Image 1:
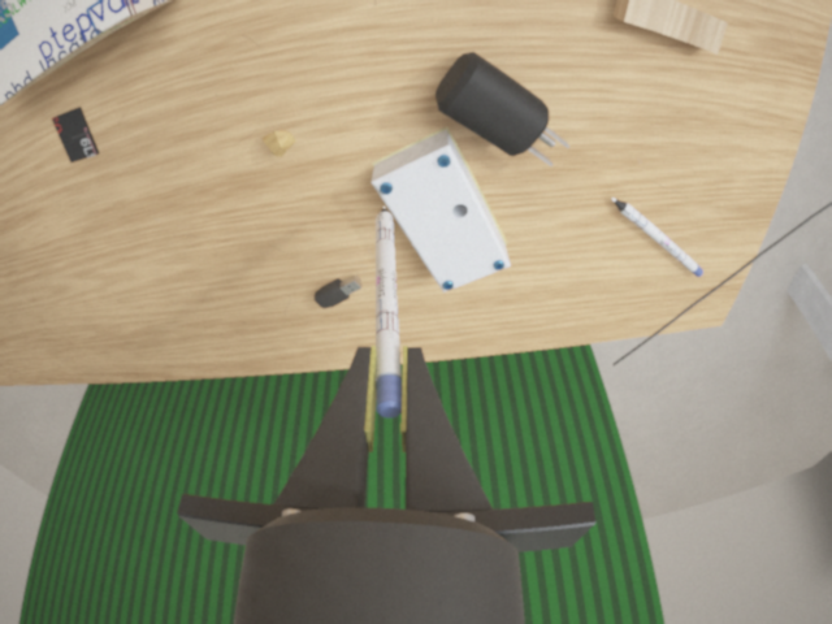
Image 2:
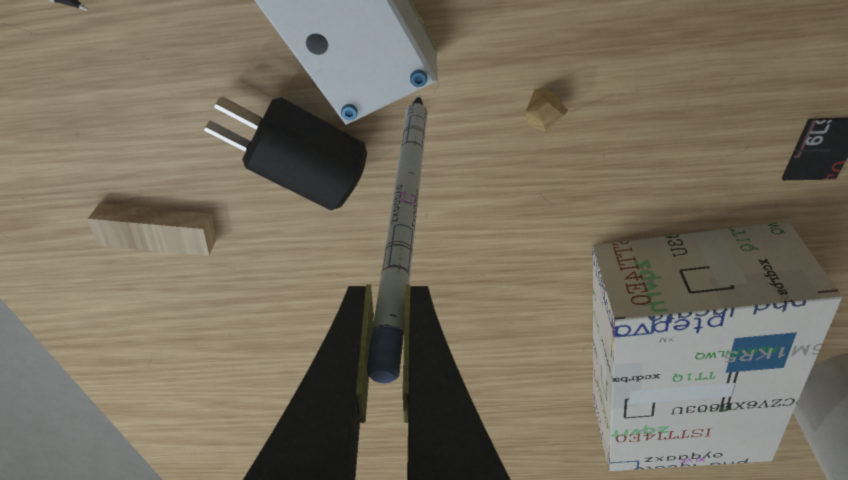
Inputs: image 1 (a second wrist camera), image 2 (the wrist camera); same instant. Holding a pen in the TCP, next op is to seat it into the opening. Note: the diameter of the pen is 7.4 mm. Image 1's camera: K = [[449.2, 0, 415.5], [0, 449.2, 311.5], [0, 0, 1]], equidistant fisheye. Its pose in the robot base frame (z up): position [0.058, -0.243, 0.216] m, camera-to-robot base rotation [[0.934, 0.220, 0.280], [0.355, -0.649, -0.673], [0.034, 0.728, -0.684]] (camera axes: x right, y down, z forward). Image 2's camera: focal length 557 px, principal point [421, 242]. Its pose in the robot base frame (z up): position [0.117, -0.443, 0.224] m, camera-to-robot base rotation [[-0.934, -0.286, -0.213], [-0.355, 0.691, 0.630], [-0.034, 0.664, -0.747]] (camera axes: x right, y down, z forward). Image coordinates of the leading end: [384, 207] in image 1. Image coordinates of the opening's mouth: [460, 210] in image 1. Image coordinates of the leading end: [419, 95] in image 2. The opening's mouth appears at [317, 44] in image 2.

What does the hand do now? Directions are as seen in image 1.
Swing the pen's tail end 4° left, pivoting on its leading end. Shift the pen 36.7 mm right and 12.6 mm away from the camera. Then slide it straight in.
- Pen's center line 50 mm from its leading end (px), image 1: [385, 271]
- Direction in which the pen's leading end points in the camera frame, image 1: [-0.07, -0.67, 0.74]
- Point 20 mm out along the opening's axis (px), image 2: [309, 71]
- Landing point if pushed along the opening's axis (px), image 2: [419, 72]
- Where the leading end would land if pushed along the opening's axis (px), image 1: [386, 191]
